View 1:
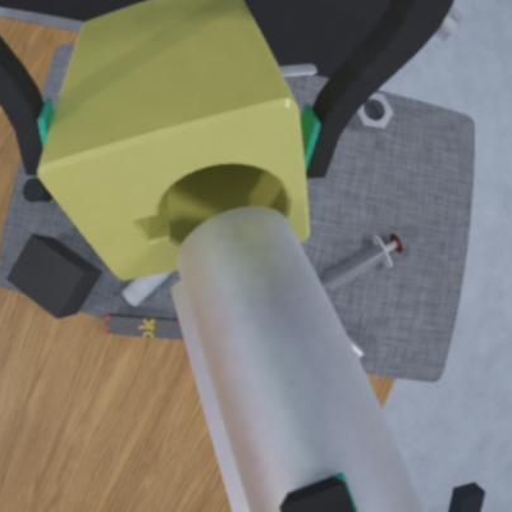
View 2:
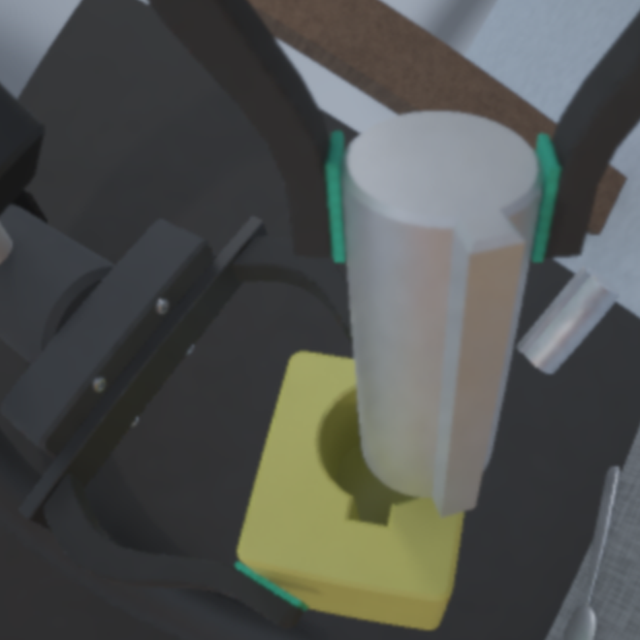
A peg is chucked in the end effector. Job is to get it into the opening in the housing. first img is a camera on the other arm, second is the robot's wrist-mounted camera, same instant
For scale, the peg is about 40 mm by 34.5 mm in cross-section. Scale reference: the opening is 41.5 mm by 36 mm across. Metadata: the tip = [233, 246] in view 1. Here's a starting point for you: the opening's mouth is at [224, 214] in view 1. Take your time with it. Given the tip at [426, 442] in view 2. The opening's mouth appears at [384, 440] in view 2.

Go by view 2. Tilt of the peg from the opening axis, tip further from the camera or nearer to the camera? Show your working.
If it were straight, the peg would be seen about 21° from end-on
It's seen about 32° from end-on
Its tail end leans 32 - 21 = 11° further from the camera, so its tip points nearer to the camera
Answer: nearer

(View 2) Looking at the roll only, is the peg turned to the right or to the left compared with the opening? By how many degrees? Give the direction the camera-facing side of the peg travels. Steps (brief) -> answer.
Across its tip, its midline runs from [369, 458] to [482, 426]
Matched to the opening, that would run from [368, 433] to [486, 450]
So it's rolled about 28° to the right
Answer: right, 28 degrees

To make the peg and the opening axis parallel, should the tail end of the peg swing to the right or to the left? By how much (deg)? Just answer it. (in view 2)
left, 1 degree

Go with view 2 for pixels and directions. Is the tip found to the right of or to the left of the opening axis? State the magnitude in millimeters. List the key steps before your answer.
Tip at [426, 442], opening at [384, 440]
Gap along the axis ≈ 3.2 mm
Pushed straight in, it lands at [426, 446]
Its miss has a component of 42.2 px to the right
Scale that way ≈ 3.71 px/mm
Offset = 42.2 / 3.71 = 11.4 mm
Answer: right, 11.4 mm

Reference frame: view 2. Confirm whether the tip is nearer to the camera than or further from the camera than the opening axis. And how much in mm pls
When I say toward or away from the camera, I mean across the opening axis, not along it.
nearer, 2.3 mm

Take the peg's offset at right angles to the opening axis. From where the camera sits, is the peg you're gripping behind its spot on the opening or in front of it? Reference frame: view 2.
In front

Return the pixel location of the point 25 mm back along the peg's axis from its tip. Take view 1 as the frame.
[263, 319]

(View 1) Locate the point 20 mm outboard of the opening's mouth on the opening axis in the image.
[233, 276]

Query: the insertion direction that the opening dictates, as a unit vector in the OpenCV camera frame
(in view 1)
[-0.04, -0.75, 0.66]

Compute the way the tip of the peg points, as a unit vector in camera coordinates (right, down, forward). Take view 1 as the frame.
[-0.22, -0.68, 0.70]

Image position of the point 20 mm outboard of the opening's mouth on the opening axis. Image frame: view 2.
[381, 410]

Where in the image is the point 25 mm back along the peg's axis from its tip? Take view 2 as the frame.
[430, 386]

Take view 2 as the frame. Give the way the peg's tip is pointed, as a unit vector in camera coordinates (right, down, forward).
[-0.02, 0.73, 0.68]

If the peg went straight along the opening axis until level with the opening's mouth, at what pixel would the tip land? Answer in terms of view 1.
[232, 237]
